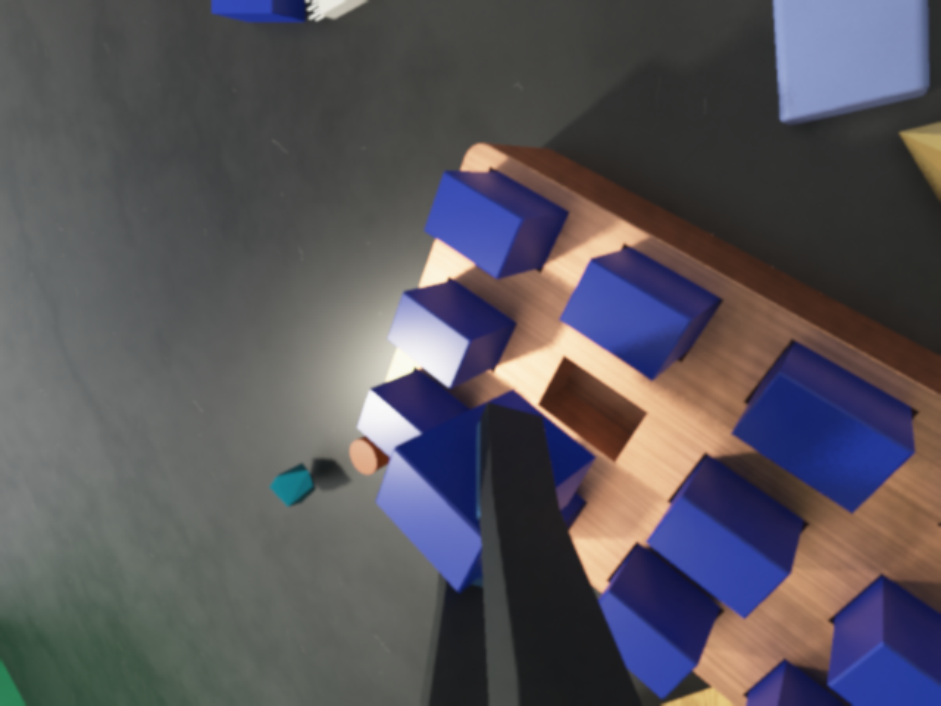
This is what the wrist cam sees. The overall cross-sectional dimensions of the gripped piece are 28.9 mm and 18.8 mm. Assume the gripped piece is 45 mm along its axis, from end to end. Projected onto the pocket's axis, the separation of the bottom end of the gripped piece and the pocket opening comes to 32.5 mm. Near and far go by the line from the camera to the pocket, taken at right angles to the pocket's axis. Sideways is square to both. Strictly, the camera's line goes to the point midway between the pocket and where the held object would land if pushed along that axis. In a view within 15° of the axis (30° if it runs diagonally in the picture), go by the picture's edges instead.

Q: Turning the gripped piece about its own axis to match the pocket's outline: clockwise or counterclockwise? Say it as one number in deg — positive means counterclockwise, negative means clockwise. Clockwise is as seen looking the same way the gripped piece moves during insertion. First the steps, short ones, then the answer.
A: Across its tip, its midline runs from (504, 414) to (580, 479)
Matched to the pocket, that would run from (504, 414) to (580, 479)
So it's rolled about 0°
So: 0

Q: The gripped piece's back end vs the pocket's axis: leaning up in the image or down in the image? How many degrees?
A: up, 3 deg

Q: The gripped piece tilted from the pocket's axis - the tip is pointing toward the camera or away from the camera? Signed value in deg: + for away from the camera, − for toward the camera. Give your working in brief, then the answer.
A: Tip at (541, 445)
30 mm back along its center line: (470, 491)
If it were straight, that would be at (480, 492)
The difference has a component of 7.6 px away from the camera
At about 3.08 px/mm, that's 7.6 / 3.08 = 2.5 mm
Its back end leans asin(2.5 / 30) = 5° that way, so its tip points toward the camera
So: -5
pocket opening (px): (589, 408)
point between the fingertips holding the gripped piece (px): (491, 459)
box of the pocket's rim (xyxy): [536, 354, 648, 462]
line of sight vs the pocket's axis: 31 deg
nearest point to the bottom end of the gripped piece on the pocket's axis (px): (541, 446)
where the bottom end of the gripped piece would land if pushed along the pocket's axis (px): (589, 407)
